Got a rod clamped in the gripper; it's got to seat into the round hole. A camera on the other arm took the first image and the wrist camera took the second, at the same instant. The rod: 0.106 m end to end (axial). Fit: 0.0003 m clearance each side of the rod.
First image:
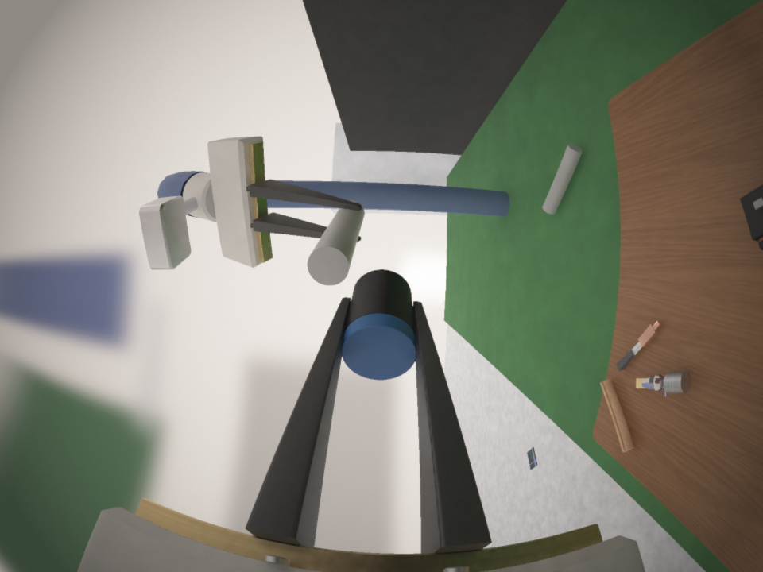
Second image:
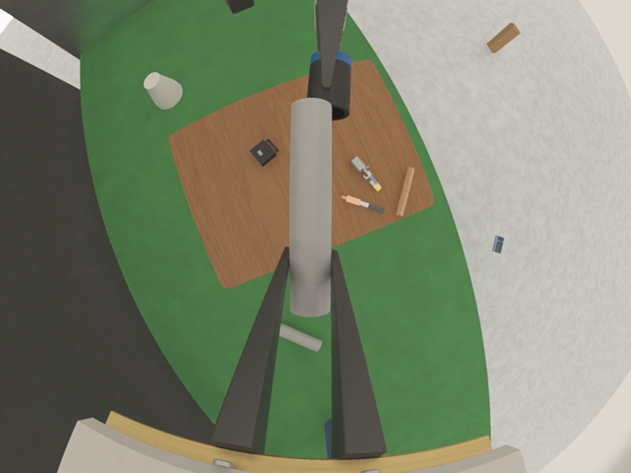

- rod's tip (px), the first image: (327, 266)
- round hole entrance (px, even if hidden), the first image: (382, 294)
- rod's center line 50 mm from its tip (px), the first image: (342, 234)
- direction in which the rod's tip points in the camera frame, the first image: [-0.02, 0.46, -0.89]
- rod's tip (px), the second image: (311, 106)
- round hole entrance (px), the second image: (327, 113)
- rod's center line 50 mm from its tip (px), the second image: (310, 200)
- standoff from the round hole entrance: 7.8 mm
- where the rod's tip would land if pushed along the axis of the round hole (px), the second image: (312, 93)
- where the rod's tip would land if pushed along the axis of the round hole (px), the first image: (324, 274)
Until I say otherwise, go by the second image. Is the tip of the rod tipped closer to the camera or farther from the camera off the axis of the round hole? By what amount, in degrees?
0 degrees
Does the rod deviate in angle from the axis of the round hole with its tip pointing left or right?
left
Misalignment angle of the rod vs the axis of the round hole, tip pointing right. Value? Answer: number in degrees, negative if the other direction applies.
-4
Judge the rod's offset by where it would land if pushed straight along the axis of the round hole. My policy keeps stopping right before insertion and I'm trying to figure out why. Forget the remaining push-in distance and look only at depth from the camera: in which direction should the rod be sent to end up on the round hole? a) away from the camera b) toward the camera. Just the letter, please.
a
